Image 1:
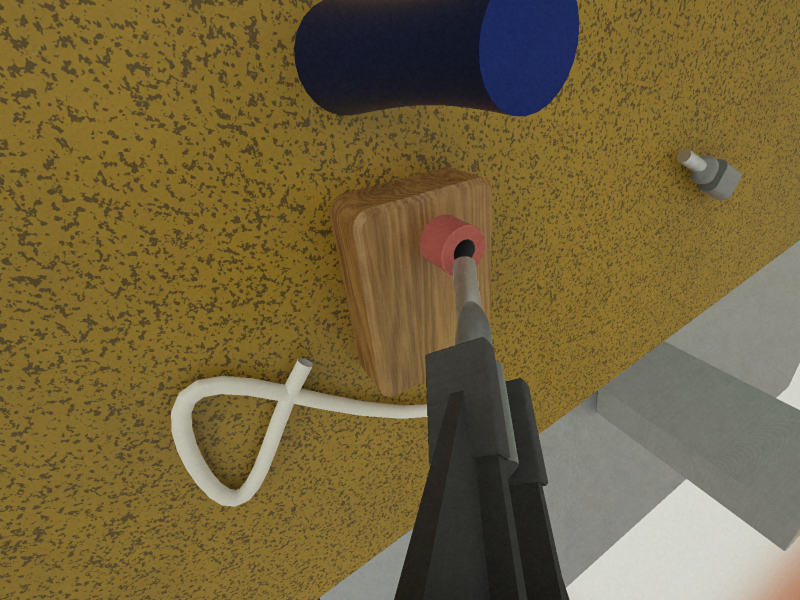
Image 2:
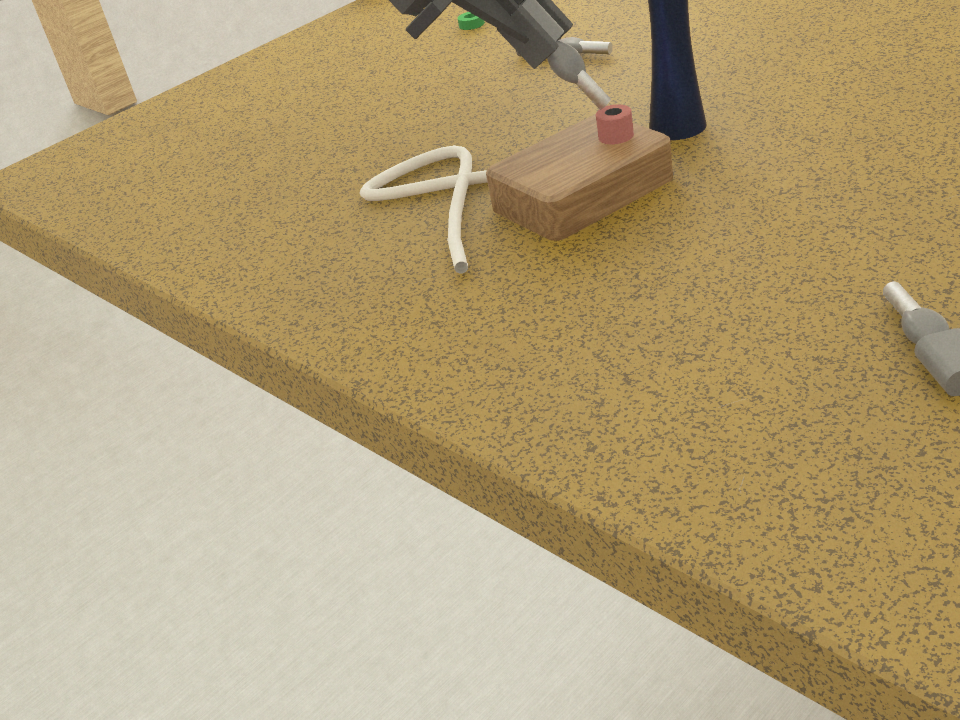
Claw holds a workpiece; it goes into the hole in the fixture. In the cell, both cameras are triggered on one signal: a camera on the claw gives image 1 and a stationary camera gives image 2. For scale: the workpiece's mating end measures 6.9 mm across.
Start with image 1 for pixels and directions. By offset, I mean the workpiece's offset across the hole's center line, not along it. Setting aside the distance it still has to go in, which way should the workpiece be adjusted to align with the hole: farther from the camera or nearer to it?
Farther
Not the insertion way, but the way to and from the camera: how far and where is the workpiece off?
1 mm too close to the camera
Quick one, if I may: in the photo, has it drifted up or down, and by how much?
Down, 3 mm
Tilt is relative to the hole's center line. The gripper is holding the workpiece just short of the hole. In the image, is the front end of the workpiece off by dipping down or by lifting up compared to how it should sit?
up
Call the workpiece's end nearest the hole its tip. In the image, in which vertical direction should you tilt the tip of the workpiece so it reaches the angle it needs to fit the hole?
Down
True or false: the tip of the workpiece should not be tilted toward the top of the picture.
True
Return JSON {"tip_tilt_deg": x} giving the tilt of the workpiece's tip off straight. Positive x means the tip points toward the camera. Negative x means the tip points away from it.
{"tip_tilt_deg": -11}
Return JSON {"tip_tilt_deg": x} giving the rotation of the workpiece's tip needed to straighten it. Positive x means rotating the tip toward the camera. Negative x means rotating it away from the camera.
{"tip_tilt_deg": 11}
